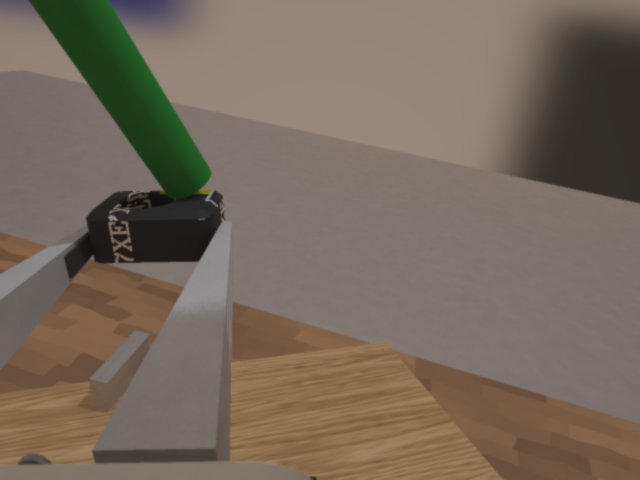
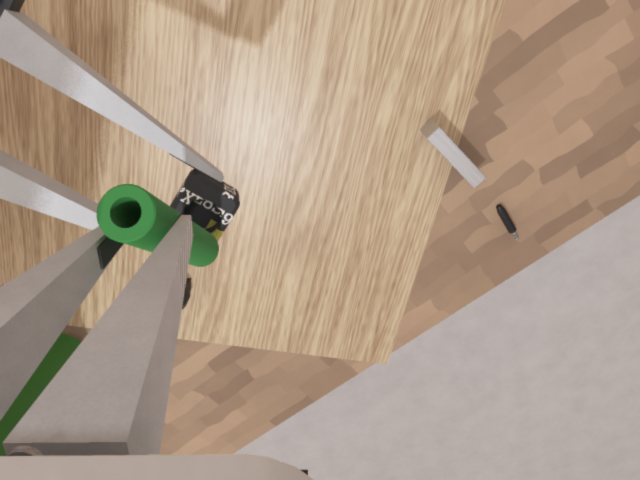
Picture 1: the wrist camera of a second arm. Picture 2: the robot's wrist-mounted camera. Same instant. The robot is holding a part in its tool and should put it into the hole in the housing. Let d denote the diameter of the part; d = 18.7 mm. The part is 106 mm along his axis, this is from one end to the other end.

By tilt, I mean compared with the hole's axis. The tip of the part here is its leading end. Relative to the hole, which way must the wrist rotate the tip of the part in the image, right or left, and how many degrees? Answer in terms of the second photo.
Left, 13 degrees

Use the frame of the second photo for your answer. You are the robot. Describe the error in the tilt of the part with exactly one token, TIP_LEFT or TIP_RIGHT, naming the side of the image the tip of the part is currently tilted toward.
TIP_RIGHT

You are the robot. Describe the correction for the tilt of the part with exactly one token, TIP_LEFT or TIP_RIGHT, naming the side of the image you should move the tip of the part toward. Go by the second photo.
TIP_LEFT

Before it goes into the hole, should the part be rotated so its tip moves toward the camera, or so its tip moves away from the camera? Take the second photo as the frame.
It should be rotated so its tip moves toward the camera.

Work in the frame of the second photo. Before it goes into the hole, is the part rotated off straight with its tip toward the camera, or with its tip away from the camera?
It's rotated with its tip away from the camera.

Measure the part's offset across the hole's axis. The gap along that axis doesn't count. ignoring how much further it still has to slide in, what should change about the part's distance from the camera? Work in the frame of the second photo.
make it closer
